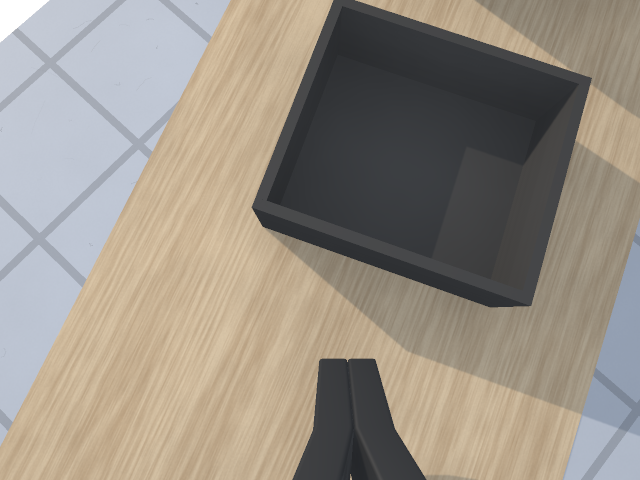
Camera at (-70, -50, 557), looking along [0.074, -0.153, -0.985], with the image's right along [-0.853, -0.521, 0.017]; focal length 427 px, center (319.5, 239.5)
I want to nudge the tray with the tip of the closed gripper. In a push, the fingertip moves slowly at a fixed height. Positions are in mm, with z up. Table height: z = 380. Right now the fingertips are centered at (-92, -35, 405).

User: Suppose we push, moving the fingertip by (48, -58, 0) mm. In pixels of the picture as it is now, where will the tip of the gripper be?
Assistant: (314, 175)

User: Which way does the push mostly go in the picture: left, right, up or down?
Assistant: up

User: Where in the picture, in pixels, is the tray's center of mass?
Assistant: (413, 161)

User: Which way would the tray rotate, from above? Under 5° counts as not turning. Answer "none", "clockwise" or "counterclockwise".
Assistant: clockwise
